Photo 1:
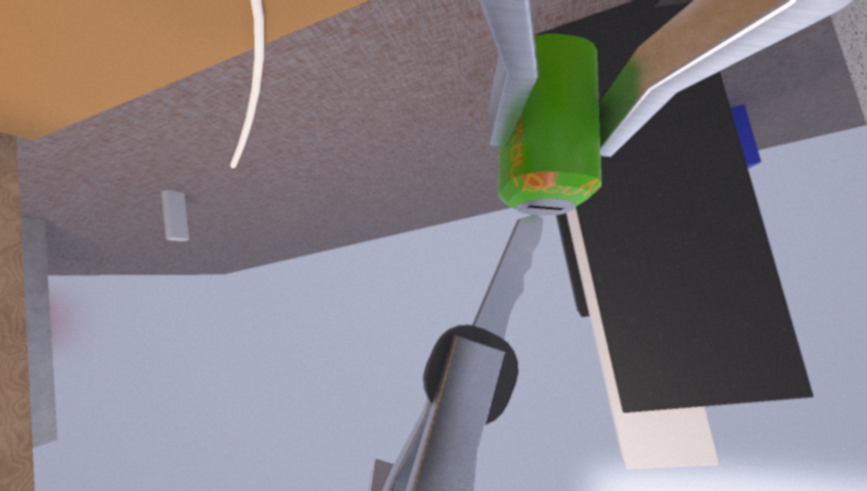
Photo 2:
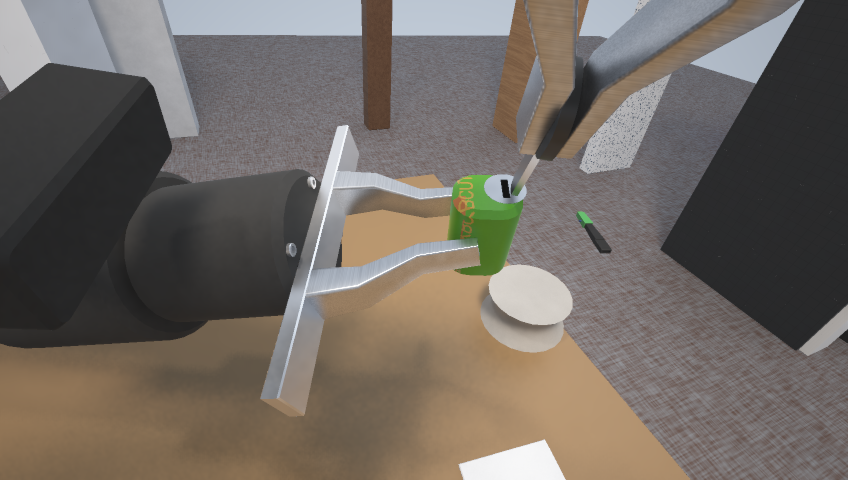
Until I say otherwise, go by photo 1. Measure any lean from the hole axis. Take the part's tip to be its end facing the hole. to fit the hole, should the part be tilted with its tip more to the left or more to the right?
left
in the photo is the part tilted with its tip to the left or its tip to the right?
right
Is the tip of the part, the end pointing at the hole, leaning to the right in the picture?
Yes
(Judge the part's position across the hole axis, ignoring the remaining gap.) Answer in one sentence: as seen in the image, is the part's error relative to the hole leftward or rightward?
Its error is leftward.
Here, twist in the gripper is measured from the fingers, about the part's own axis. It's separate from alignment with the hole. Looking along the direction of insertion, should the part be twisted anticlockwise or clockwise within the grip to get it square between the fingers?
anticlockwise
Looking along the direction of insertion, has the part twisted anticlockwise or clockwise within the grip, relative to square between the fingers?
clockwise
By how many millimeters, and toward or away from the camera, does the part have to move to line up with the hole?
1.9 mm toward the camera.
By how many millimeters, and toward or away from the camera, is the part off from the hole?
1.9 mm away from the camera.
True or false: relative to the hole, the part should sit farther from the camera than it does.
False
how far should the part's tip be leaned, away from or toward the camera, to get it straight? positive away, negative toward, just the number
-8°
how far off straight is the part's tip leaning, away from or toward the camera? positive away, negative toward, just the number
+8°
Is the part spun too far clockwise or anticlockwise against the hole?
clockwise
